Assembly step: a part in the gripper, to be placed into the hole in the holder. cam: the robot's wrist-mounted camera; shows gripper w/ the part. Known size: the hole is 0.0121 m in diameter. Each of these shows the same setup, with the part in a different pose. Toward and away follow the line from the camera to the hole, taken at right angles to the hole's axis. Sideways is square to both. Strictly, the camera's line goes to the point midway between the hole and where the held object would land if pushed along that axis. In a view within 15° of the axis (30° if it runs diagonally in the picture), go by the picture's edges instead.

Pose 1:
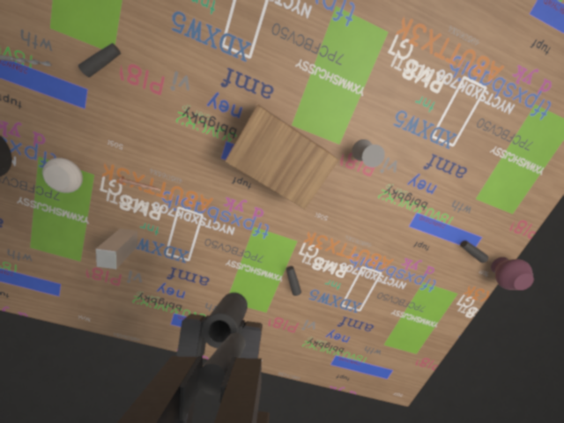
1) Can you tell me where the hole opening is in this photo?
(219, 331)
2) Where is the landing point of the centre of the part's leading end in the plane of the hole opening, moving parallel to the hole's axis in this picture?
(238, 337)

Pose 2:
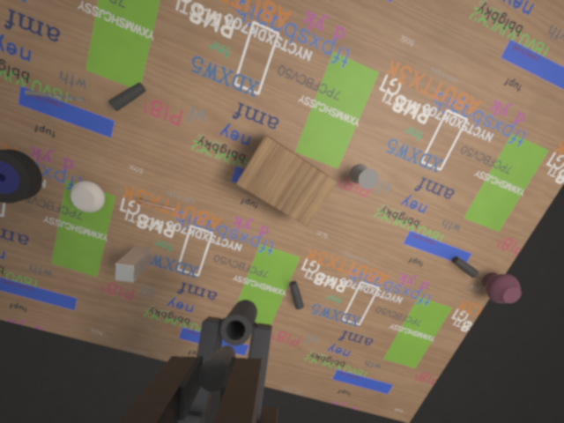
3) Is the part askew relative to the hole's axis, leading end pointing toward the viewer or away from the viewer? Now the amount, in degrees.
9.1 degrees away
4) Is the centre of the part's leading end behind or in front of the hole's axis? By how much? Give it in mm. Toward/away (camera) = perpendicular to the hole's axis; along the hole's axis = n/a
3.4 mm behind
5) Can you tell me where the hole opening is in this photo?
(235, 330)
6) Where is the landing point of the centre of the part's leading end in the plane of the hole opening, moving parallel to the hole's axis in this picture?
(235, 336)

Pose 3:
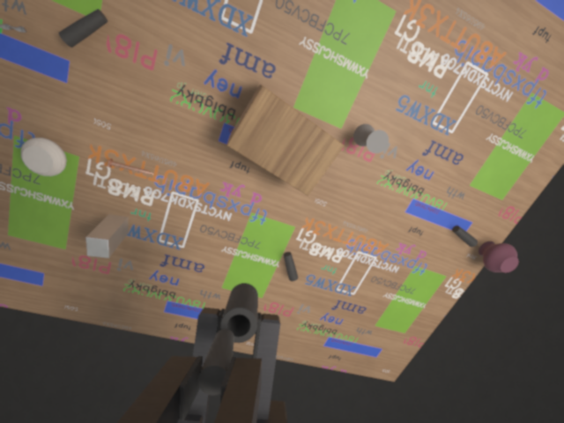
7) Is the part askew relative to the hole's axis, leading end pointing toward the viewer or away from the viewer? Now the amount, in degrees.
0.0 degrees
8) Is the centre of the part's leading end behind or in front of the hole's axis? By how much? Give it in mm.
7.2 mm behind
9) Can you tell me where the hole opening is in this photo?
(239, 325)
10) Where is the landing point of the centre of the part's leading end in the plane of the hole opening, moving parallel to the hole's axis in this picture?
(225, 336)
